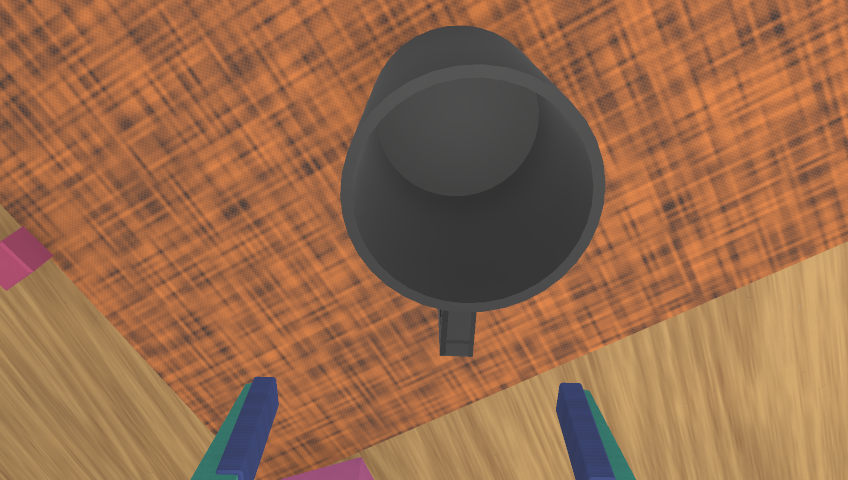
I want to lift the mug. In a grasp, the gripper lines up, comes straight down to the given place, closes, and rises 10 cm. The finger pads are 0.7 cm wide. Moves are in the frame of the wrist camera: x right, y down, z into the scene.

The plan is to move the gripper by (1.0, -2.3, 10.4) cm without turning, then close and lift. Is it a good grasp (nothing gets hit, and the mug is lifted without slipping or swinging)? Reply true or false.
true

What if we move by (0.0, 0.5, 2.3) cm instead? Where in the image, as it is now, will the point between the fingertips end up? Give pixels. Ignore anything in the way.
(420, 390)

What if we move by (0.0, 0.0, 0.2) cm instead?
(417, 392)

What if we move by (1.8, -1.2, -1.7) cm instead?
(489, 360)
